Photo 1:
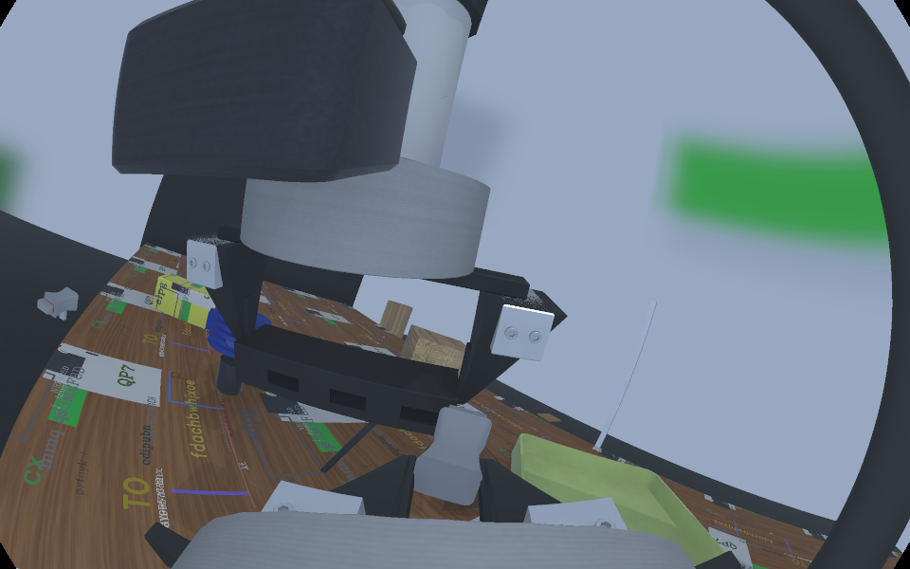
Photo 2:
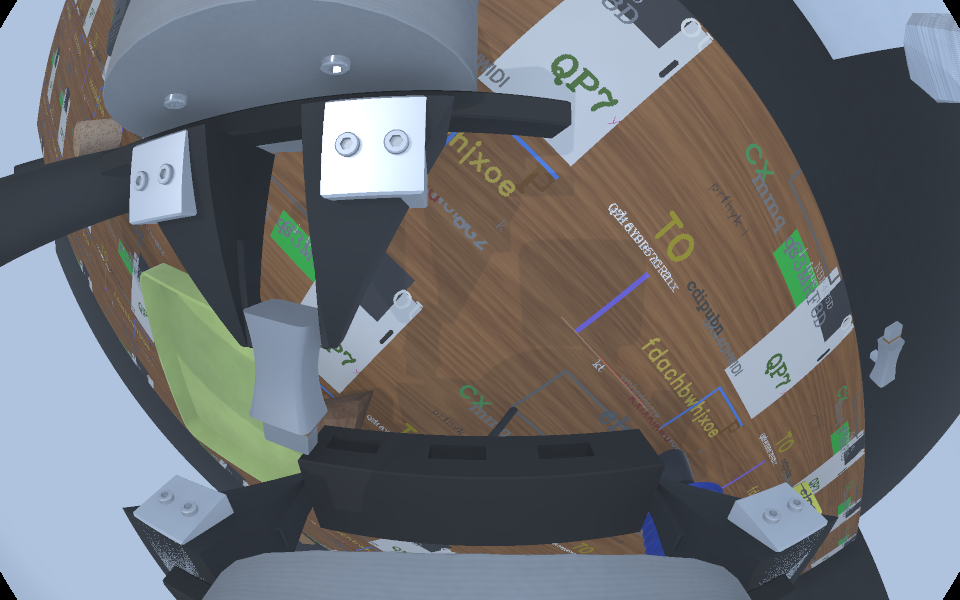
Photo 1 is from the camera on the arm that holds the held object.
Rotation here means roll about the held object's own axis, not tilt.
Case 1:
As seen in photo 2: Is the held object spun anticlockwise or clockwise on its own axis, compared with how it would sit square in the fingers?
Clockwise
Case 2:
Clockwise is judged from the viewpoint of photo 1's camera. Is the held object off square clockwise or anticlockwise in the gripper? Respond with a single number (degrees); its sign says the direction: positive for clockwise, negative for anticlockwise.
9
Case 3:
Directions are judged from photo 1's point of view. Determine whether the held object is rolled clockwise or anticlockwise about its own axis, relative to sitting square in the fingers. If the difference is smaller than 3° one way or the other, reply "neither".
Clockwise
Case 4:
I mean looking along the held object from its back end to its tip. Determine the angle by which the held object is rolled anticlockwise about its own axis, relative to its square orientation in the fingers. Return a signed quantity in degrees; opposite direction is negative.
-9
